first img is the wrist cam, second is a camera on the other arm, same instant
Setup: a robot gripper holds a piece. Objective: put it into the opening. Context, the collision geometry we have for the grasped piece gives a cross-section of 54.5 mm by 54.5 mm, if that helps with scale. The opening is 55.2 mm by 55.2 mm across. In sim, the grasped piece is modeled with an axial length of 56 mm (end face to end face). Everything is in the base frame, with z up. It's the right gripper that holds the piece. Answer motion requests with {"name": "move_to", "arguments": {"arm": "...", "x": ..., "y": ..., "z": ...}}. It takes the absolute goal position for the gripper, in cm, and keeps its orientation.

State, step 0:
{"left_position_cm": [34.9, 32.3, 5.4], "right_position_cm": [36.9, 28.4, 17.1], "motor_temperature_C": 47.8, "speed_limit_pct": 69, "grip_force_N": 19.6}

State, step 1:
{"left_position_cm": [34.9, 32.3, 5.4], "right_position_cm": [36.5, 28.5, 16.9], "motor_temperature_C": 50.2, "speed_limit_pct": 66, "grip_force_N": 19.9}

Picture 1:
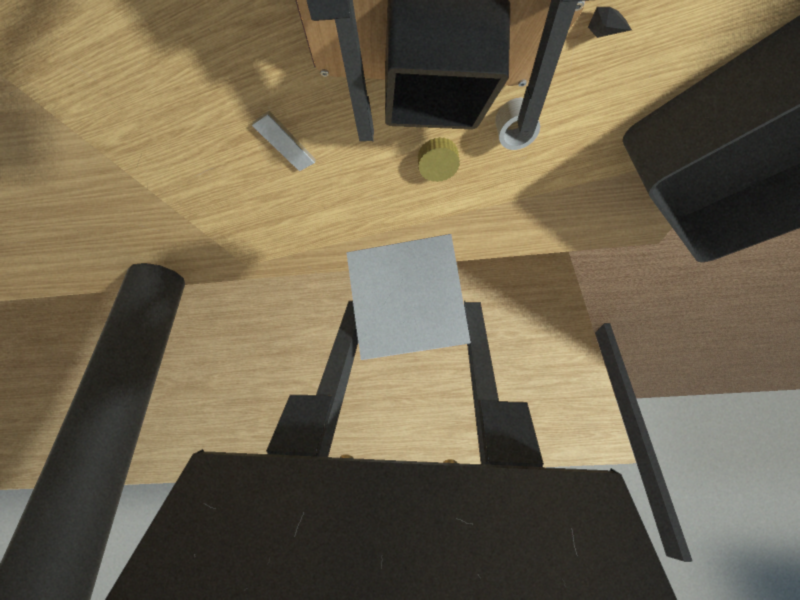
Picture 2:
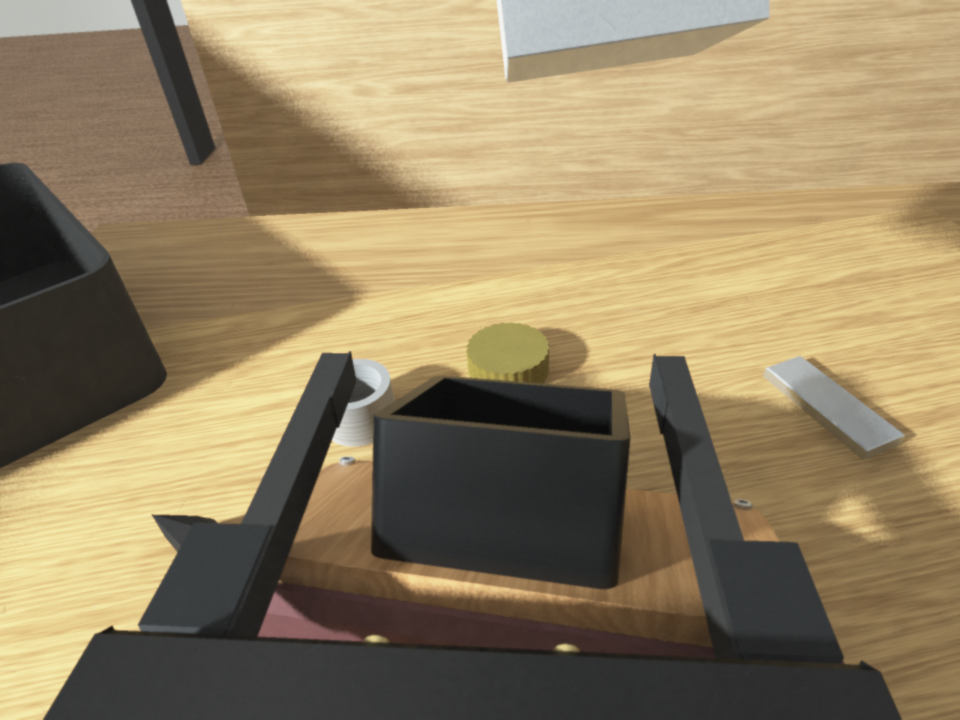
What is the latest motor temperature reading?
50.2 C
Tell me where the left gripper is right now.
[34.9, 32.3, 5.4]
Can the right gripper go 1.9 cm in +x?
{"name": "move_to", "arguments": {"arm": "right", "x": 38.4, "y": 28.5, "z": 16.9}}
